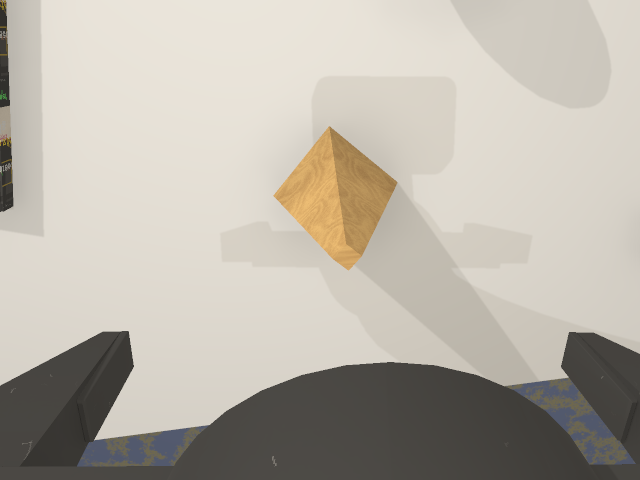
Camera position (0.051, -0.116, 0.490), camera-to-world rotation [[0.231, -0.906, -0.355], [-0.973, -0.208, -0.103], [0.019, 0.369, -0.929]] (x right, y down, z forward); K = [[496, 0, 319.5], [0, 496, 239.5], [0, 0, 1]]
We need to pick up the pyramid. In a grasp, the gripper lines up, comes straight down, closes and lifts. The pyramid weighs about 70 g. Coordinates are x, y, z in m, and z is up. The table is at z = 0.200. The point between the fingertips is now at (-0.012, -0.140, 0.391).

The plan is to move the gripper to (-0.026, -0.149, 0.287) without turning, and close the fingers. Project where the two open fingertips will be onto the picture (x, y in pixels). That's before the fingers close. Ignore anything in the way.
(229, 242) and (459, 243)

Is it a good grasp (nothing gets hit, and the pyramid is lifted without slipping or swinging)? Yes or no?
Yes

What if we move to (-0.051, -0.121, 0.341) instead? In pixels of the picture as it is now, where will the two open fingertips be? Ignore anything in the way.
(114, 348) and (404, 349)

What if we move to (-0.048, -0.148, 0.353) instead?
(184, 378) and (490, 378)

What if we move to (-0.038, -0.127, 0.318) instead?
(155, 289) and (418, 290)

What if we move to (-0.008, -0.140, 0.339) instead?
(185, 246) and (495, 248)

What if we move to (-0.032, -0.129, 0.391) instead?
(76, 405) and (489, 405)

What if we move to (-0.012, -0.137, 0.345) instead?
(169, 265) and (488, 266)
